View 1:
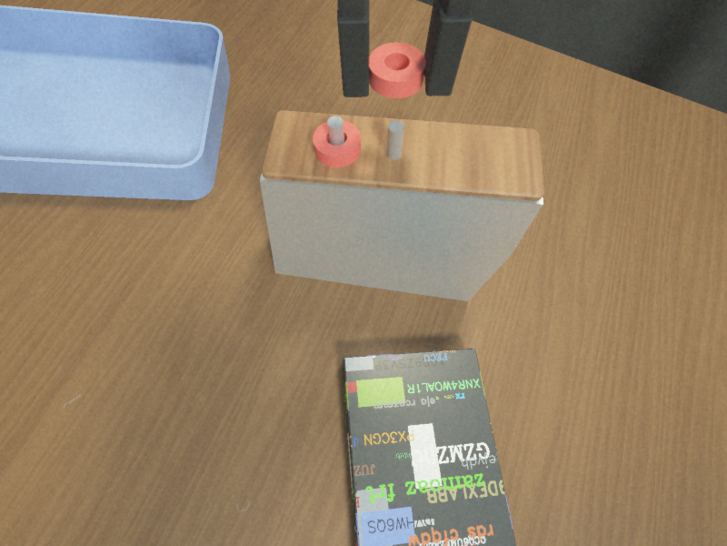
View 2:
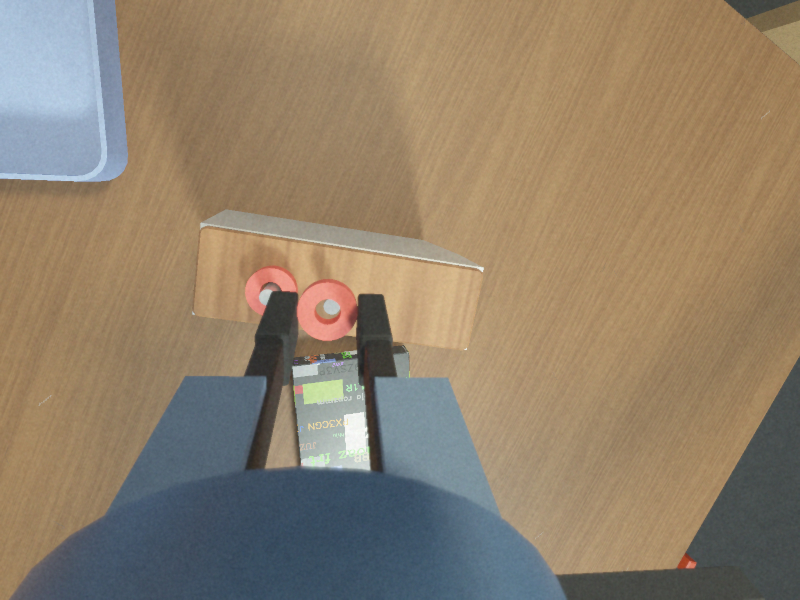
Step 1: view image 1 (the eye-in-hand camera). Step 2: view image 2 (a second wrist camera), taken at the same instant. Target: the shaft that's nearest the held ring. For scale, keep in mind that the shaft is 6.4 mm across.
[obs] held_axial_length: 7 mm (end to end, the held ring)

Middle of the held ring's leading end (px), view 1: [395, 79]
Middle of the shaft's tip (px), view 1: [396, 126]
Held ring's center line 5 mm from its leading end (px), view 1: [396, 67]
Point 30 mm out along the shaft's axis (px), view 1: [401, 61]
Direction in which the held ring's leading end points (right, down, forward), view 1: [0.01, 0.44, 0.90]
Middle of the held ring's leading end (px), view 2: [328, 306]
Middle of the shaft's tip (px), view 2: [331, 306]
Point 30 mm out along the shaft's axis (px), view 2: [330, 327]
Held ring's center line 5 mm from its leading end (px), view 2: [327, 310]
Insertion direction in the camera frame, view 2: [-0.12, -0.21, 0.97]
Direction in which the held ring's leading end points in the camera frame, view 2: [-0.12, -0.21, 0.97]
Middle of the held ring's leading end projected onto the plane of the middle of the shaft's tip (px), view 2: [329, 295]
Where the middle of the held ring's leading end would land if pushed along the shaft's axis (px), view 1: [393, 118]
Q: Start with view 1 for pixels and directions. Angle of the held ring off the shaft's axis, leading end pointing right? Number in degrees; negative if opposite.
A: 0
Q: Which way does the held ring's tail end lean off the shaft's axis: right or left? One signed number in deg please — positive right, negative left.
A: 0
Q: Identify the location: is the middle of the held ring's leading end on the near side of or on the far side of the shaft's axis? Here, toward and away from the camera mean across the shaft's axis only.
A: Far side
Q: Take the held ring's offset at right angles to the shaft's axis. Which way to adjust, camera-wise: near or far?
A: Near.
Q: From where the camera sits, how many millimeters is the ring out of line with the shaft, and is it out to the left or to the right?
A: 1.5 mm, to the left
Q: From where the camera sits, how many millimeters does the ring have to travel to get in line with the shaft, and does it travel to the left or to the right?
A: 1.5 mm, to the right
